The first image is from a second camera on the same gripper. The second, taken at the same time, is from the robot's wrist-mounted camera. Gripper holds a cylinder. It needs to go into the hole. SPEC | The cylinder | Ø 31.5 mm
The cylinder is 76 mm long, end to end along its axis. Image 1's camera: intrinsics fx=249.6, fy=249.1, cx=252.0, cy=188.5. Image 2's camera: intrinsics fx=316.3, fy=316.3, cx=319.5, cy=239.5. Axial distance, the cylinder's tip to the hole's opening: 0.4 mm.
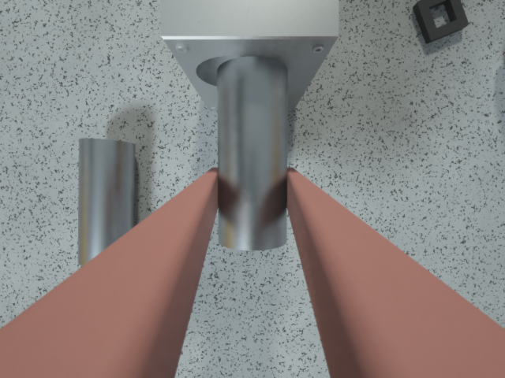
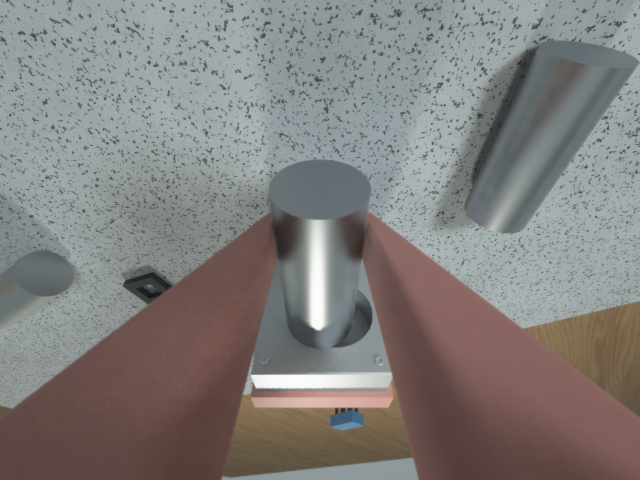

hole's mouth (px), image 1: x=236, y=74
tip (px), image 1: x=252, y=72
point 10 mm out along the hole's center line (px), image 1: x=236, y=96
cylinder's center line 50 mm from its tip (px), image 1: x=252, y=184
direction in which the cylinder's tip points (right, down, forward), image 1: [0.00, -1.00, -0.06]
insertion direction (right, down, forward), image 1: [0.00, -1.00, -0.04]
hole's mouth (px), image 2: x=335, y=312
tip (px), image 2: x=319, y=317
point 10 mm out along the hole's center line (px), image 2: x=336, y=300
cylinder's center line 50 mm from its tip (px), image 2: x=319, y=244
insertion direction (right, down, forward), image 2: [0.00, 0.69, 0.72]
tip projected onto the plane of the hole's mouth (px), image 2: x=319, y=317
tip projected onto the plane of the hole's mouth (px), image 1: x=252, y=71
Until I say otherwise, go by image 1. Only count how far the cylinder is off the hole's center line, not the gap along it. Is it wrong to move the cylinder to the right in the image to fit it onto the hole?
Yes
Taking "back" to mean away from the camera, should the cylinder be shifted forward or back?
back
